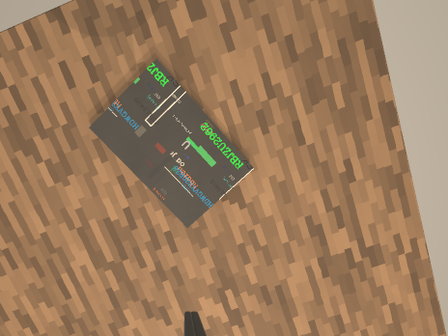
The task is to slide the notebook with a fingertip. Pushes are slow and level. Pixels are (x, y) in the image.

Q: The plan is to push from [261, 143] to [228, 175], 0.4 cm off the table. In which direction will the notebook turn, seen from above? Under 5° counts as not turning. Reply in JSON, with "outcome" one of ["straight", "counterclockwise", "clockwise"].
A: {"outcome": "clockwise"}
